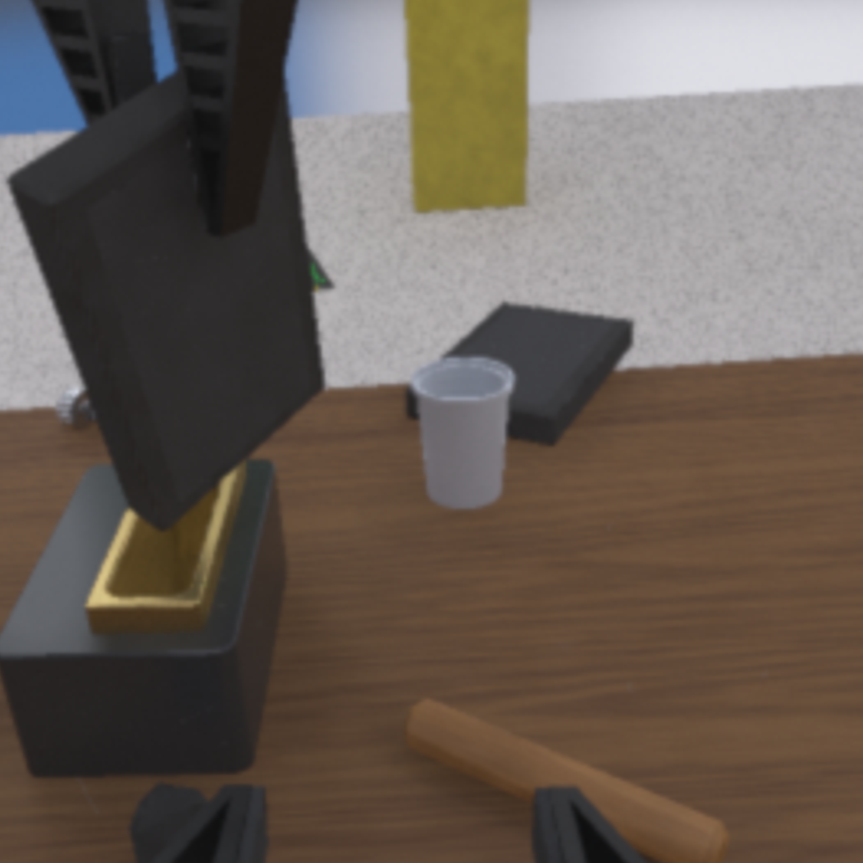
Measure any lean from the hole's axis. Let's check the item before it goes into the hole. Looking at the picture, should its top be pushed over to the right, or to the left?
Right

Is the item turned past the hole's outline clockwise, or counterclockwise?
clockwise

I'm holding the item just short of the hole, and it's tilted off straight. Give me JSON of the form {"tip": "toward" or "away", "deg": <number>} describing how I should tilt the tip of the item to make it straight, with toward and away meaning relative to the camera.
{"tip": "toward", "deg": 20}

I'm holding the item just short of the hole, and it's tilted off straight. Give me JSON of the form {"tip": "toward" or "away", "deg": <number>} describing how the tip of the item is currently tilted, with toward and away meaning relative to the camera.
{"tip": "away", "deg": 20}

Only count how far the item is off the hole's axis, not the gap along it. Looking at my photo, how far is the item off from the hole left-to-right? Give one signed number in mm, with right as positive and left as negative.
+15.8 mm

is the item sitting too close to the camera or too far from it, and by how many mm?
too far from the camera, 3.7 mm
